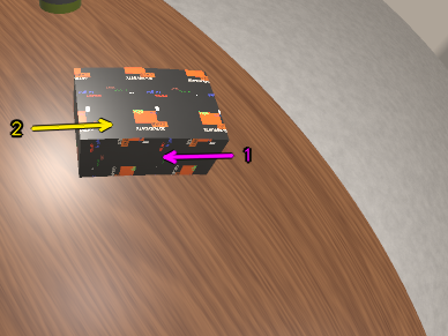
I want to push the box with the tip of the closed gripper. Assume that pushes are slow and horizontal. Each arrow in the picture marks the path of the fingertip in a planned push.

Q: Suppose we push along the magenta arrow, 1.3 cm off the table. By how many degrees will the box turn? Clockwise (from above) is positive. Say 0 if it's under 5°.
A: 26
